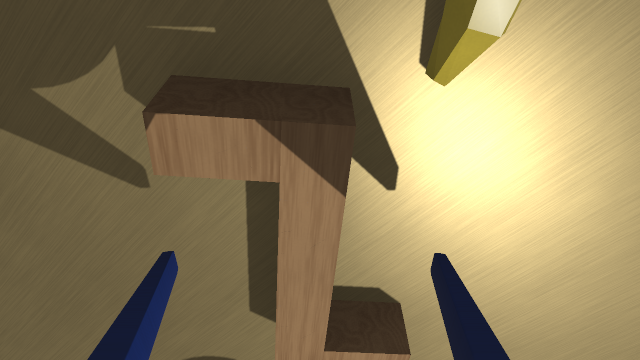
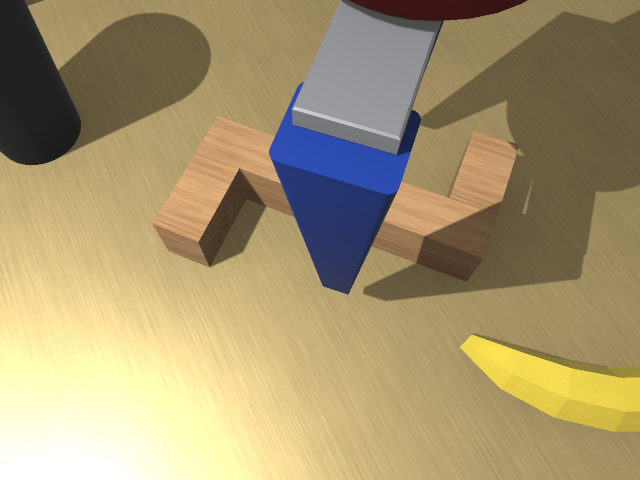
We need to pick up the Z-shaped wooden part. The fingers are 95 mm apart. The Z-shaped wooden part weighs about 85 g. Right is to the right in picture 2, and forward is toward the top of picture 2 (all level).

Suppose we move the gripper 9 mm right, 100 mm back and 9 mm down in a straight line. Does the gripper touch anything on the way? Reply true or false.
true
